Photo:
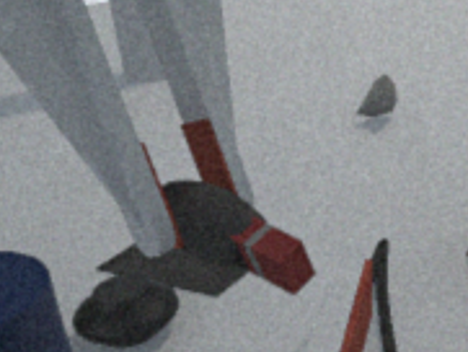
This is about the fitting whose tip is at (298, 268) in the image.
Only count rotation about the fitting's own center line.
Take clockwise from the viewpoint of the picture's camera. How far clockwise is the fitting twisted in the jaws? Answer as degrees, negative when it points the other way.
-19
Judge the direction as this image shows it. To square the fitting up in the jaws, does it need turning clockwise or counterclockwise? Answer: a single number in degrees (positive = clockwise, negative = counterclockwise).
19
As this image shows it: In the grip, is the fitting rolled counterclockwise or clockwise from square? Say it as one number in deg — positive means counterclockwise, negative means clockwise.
19
